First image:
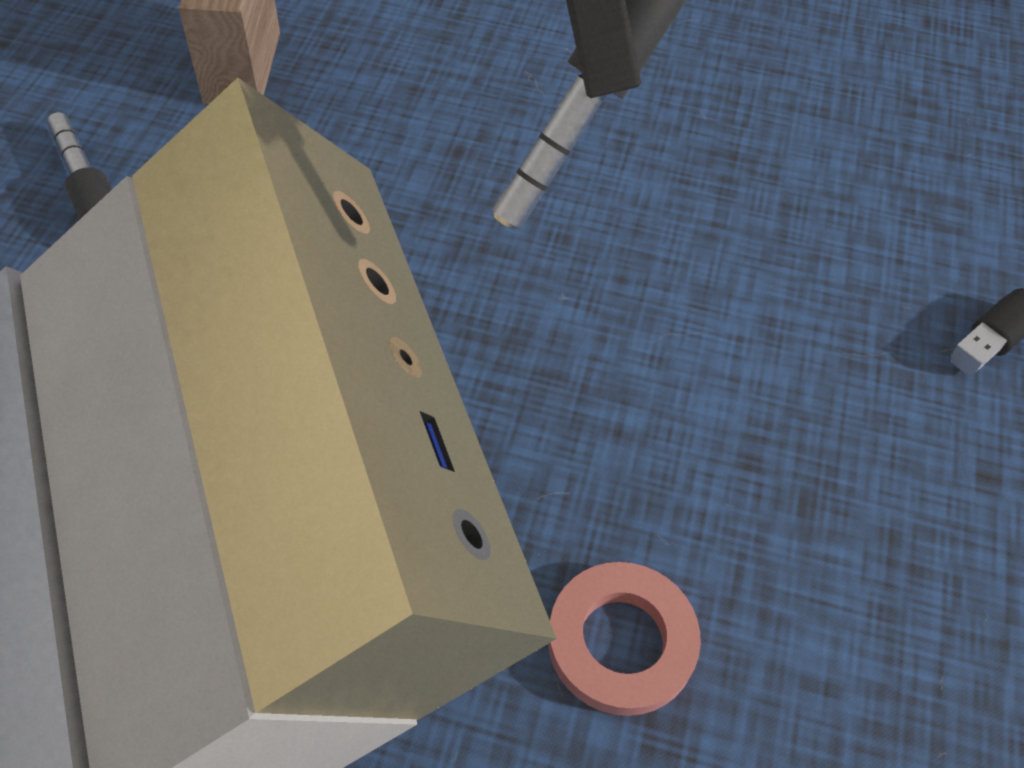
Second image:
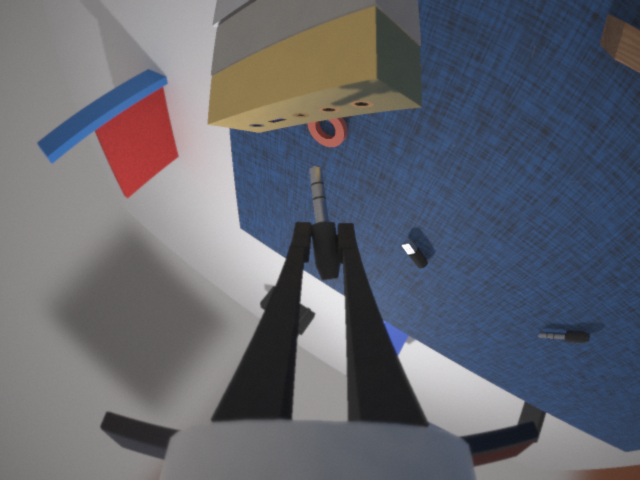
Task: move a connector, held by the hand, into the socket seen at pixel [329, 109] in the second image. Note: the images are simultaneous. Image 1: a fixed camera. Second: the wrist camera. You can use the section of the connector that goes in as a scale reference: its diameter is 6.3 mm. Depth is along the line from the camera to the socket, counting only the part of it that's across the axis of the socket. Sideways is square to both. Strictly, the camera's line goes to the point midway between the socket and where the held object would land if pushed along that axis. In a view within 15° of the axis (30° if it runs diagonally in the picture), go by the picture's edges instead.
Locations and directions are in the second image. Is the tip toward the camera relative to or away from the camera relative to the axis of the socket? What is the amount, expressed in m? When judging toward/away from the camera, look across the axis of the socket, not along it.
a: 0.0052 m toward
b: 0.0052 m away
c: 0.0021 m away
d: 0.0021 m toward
b
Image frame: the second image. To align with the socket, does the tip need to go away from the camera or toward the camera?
Toward
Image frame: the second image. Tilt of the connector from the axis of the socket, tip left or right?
Left
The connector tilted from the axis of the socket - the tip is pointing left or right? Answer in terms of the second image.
Left
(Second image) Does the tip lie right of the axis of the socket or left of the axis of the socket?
Left
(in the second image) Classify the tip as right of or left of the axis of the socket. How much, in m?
0.0060 m left
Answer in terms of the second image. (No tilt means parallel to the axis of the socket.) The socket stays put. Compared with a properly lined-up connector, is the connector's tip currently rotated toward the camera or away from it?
The tip is rotated 19° away from the camera.
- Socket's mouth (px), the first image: (377, 281)
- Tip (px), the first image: (504, 222)
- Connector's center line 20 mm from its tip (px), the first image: (563, 129)
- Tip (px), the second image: (315, 167)
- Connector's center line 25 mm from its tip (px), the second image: (321, 214)
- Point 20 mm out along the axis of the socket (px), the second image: (327, 148)
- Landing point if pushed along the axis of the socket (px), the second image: (317, 112)
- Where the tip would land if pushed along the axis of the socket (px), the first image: (388, 311)
